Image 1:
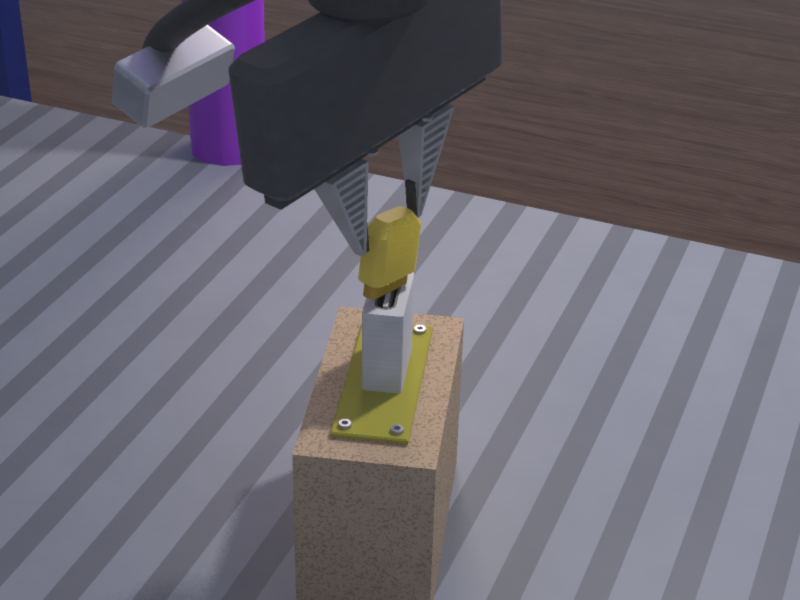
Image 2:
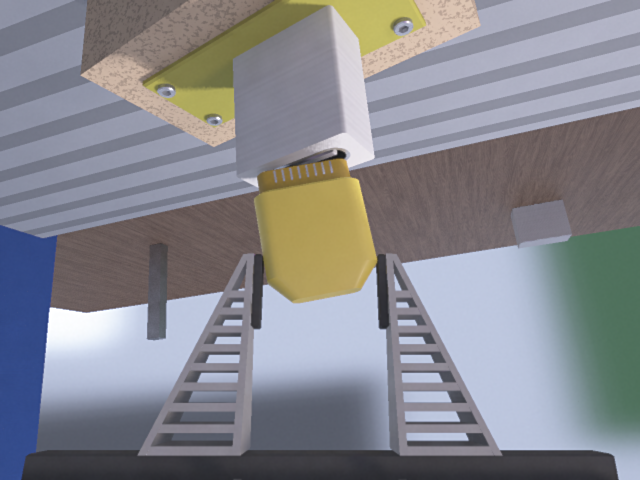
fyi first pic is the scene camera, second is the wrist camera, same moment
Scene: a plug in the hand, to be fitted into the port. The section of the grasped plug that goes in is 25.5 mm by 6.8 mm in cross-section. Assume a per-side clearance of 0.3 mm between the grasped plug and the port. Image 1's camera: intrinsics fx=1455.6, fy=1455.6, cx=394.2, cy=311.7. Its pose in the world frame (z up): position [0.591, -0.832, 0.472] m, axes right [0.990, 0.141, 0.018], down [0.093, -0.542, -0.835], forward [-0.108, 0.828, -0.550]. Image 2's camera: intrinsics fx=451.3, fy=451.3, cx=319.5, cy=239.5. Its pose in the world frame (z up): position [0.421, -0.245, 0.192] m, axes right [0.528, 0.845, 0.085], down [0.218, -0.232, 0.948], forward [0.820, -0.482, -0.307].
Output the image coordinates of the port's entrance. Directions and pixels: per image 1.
(388, 292)
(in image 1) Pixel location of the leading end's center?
(385, 288)
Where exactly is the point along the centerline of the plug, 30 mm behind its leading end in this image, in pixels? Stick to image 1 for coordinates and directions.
(392, 227)
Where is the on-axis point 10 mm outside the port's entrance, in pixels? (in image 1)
(389, 272)
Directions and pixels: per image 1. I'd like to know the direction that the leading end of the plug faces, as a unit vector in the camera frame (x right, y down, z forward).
[-0.11, 0.86, 0.50]
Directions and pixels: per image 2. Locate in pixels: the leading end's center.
(302, 169)
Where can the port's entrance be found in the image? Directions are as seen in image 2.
(304, 167)
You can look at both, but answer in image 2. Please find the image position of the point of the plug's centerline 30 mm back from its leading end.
(322, 273)
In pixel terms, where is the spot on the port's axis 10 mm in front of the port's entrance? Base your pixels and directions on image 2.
(307, 199)
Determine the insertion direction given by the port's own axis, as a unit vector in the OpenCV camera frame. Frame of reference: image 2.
[-0.09, -0.95, 0.31]
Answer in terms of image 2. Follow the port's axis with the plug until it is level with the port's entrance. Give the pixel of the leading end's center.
(301, 164)
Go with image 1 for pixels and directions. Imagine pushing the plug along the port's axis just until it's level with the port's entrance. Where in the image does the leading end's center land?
(385, 291)
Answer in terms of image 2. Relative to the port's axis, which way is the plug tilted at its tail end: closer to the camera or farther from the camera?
Farther
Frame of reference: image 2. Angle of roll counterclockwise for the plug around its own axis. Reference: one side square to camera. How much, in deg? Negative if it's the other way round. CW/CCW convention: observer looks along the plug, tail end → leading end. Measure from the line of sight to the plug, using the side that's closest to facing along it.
-3
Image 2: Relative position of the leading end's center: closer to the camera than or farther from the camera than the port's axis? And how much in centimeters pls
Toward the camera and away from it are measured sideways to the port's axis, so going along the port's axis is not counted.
Closer, 0.14 cm
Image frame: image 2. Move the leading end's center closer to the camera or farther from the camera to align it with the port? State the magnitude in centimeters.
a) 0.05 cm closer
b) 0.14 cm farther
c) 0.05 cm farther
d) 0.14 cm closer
b
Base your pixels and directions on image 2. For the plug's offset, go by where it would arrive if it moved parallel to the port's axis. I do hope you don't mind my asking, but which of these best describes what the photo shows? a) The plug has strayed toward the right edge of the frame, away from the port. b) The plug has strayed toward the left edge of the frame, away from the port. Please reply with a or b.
b
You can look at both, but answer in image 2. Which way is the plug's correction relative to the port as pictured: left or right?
Right
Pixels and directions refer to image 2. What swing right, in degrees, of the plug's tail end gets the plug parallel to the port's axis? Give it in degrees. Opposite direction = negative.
-6
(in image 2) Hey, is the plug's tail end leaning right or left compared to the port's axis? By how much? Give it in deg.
Right, 6°
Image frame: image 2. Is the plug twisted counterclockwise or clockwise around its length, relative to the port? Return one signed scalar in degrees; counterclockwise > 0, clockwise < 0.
-32
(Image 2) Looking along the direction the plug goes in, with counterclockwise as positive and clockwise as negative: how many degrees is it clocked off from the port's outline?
-32°
